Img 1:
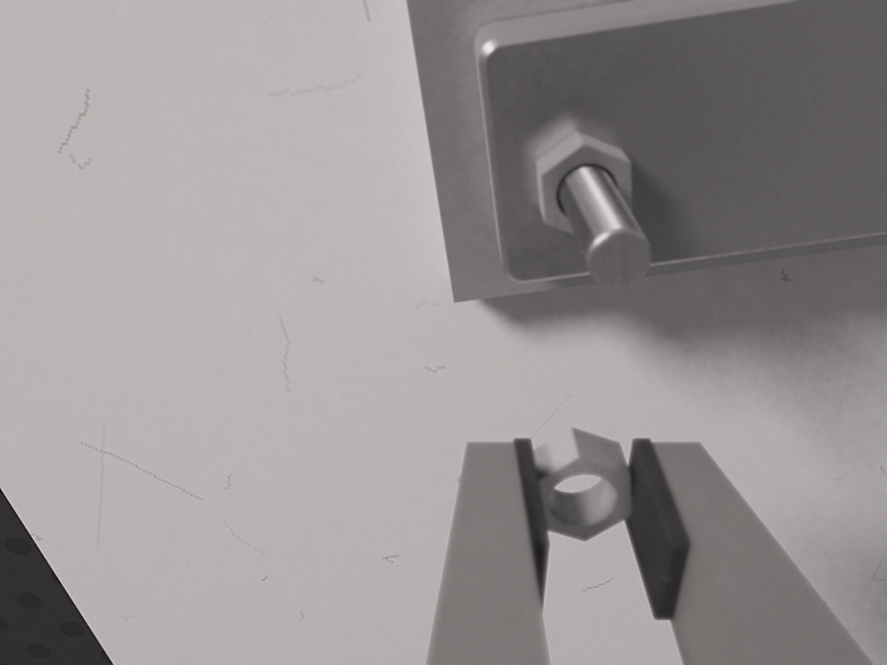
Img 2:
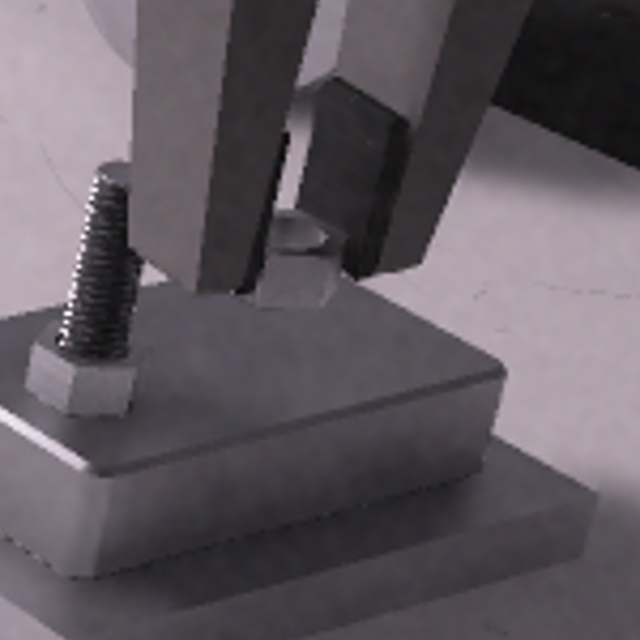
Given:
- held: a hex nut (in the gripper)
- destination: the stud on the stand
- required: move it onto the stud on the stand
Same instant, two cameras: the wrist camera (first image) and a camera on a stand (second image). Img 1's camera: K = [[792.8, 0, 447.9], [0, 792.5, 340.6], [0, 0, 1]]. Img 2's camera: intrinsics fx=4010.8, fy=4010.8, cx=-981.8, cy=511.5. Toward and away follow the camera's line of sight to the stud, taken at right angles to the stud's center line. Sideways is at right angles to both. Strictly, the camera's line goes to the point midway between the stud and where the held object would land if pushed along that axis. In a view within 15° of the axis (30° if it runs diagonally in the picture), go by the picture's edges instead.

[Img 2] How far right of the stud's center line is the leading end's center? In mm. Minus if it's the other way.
18
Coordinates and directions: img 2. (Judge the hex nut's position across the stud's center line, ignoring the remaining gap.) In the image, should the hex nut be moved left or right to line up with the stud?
Left
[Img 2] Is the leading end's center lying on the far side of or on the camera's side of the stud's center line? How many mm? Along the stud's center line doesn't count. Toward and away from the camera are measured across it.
Camera's side, 26 mm
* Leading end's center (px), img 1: (574, 467)
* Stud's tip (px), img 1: (619, 259)
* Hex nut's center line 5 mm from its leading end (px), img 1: (580, 491)
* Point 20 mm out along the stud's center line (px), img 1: (661, 344)
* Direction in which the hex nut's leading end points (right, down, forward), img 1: [-0.02, -0.50, 0.86]
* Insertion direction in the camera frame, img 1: [-0.02, -0.50, 0.86]
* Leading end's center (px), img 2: (271, 286)
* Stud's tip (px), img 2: (129, 173)
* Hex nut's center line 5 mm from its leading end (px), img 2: (281, 246)
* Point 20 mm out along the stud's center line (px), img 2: (161, 17)
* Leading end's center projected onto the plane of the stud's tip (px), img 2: (271, 287)
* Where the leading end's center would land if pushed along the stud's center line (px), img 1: (574, 467)
